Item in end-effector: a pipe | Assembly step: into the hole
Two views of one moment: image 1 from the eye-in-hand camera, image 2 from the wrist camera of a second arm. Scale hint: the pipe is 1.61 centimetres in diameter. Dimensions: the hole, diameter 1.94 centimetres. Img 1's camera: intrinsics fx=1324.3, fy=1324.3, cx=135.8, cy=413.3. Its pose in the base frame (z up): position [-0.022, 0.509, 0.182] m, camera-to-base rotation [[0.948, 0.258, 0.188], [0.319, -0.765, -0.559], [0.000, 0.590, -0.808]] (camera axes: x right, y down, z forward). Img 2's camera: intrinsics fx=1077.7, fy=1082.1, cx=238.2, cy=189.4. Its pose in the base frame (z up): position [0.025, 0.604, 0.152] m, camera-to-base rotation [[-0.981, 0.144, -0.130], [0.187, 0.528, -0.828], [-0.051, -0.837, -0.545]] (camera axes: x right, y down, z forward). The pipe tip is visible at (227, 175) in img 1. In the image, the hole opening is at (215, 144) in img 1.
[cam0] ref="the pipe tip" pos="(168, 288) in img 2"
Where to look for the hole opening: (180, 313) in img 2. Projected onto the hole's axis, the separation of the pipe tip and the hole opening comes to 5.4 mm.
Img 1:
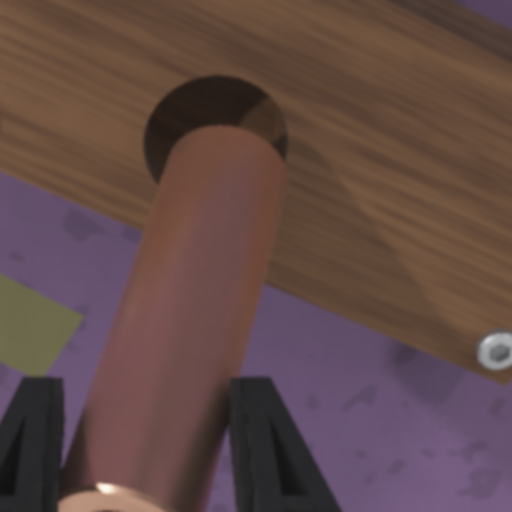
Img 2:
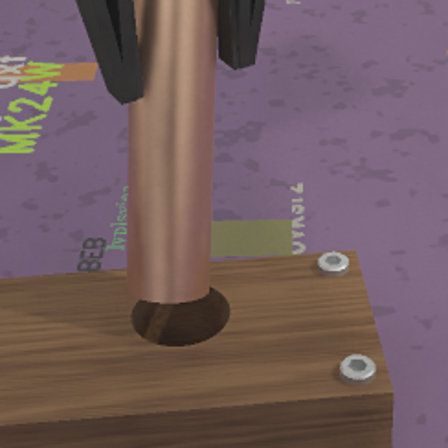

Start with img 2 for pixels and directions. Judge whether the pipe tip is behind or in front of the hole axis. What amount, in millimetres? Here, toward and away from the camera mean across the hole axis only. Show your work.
Img 2: leading end at (168, 288), hole at (180, 313)
Img 1: leading end at (227, 175), hole at (215, 144)
Let g be the gap along the axis, d the offset away from img 2's camera, and s the offset to the right in img 2
s ≈ -1.9 mm
In img 2 it looks 5.0 mm out along the axis: 0.77 g + 0.63 d = 5.0
In img 1 it looks 1.0 mm across the axis (right is positive): -0.51 d - 0.86 s = 1.0
Solving: g = 5.5 mm, d = 1.2 mm
So: 1.2 mm behind
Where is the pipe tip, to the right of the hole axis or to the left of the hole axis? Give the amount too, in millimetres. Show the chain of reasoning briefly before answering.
Leading end at (168, 288), hole at (180, 313)
Gap along the axis ≈ 5.4 mm
Pushed straight in, it lands at (170, 310)
Its miss has a component of 9.9 px to the left
Scale that way ≈ 5.12 px/mm
Offset = 9.9 / 5.12 = 1.9 mm
So: 1.9 mm left
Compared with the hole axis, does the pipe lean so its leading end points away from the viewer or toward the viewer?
Toward
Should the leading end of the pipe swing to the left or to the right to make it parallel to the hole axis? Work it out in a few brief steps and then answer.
Leading end at (168, 288)
50 mm back along its center line: (173, 27)
If it were straight, that would be at (142, 53)
The difference has a component of 34.3 px to the right
At about 5.72 px/mm, that's 34.3 / 5.72 = 6.0 mm
Its rear end leans asin(6.0 / 50) = 7° that way, so its leading end points to the left
So: Right
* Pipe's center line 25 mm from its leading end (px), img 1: (187, 309)
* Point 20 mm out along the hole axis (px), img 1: (223, 214)
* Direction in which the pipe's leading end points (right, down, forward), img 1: [0.23, -0.75, 0.62]
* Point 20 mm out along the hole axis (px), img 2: (172, 229)
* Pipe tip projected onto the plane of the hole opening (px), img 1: (224, 157)
